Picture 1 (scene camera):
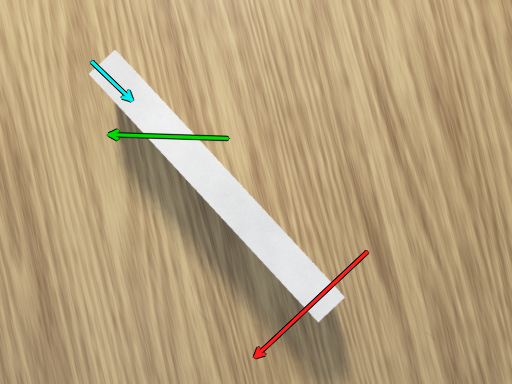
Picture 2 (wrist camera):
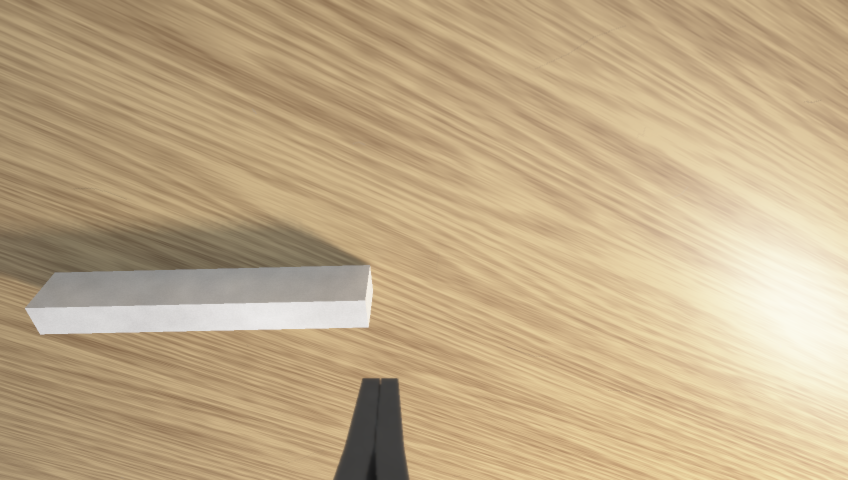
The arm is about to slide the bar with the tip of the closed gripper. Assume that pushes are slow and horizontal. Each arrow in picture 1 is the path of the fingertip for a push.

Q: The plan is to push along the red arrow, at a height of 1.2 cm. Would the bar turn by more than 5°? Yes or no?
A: Yes
